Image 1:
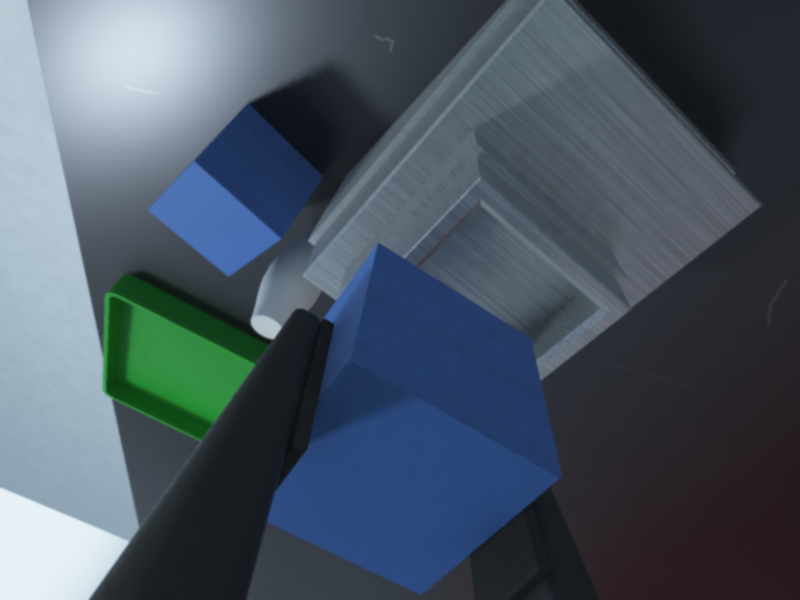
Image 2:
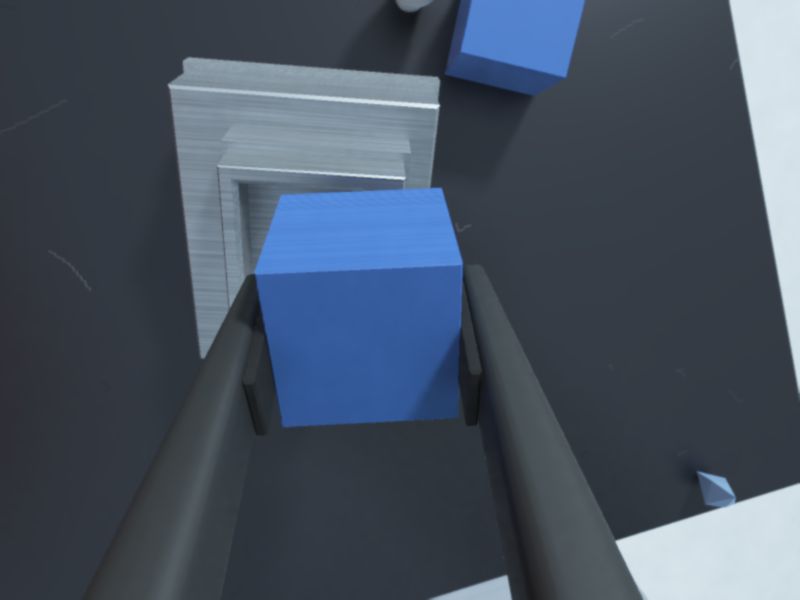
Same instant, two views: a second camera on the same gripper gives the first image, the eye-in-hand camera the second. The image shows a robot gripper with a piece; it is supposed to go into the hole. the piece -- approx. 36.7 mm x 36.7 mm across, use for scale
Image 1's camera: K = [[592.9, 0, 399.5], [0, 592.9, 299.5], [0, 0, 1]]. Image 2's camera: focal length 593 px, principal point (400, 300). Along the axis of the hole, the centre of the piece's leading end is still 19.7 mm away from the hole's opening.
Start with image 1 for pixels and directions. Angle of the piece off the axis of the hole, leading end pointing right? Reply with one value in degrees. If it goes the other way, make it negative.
+0.3
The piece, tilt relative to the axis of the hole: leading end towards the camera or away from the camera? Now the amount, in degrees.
Away, 0.3°
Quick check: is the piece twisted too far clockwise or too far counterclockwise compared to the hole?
counterclockwise
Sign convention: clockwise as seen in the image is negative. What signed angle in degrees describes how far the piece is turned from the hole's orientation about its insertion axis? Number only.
6.4
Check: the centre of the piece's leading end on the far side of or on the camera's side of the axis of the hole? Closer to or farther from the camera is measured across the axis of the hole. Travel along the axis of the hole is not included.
Camera's side
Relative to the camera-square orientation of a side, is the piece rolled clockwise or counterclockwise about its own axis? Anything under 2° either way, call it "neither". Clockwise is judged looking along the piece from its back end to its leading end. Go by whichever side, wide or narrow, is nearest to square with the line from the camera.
Clockwise
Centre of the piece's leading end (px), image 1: (405, 353)
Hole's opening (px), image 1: (483, 316)
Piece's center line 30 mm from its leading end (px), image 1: (394, 459)
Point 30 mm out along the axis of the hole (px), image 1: (492, 398)
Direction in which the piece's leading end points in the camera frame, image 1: [0.07, -0.50, 0.86]
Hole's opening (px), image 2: (311, 255)
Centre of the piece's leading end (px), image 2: (366, 261)
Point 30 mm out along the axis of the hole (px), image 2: (300, 313)
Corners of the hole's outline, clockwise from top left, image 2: (237, 184), (385, 194), (376, 316), (245, 310)
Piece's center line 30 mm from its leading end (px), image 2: (365, 330)
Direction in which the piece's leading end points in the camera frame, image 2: [-0.04, -0.52, 0.85]
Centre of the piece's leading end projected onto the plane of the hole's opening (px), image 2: (367, 228)
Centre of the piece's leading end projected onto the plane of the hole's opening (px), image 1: (409, 305)
